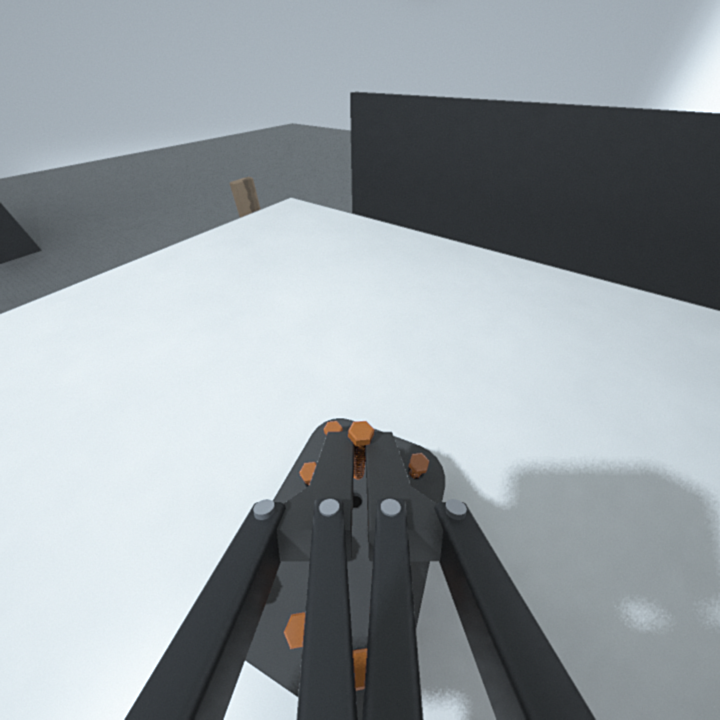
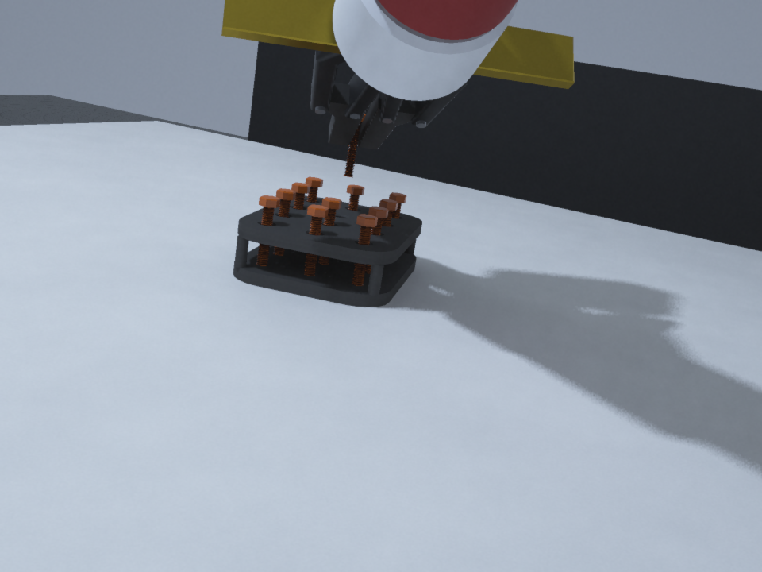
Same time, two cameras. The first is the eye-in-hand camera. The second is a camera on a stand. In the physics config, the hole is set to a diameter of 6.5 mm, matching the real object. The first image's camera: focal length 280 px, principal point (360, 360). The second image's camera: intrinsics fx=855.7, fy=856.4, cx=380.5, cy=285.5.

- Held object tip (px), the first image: (358, 473)
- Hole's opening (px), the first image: (355, 499)
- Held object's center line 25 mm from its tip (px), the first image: (360, 437)
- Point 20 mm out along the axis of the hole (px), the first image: (354, 483)
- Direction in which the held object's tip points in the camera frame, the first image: [-0.04, 0.77, 0.64]
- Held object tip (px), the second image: (348, 176)
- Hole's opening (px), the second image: (341, 216)
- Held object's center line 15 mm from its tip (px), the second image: (353, 144)
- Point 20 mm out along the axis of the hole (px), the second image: (347, 174)
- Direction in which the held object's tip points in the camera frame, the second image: [-0.17, 0.98, 0.14]
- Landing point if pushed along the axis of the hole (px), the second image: (342, 214)
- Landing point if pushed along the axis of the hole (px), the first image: (358, 489)

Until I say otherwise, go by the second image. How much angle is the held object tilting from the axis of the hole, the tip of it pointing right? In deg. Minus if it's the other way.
-1

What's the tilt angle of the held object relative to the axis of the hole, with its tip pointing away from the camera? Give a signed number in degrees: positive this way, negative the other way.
-8

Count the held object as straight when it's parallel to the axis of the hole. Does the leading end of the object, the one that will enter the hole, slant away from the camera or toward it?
toward

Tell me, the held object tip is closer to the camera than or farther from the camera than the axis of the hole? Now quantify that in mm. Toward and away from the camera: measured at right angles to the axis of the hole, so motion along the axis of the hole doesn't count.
Farther, 4.6 mm

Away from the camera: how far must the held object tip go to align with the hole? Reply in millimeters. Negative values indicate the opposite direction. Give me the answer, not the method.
-4.6

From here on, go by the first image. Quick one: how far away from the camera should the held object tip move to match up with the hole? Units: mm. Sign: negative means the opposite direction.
-4.4

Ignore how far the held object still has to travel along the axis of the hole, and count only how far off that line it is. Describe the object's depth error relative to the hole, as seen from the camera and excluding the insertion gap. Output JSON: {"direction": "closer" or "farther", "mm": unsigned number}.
{"direction": "farther", "mm": 4.4}

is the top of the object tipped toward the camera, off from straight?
no

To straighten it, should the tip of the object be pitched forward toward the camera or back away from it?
The tip should be pitched back away from the camera.

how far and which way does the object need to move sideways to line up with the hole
1.4 mm left

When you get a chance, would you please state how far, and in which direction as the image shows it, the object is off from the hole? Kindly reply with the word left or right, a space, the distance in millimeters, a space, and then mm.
right 1.4 mm
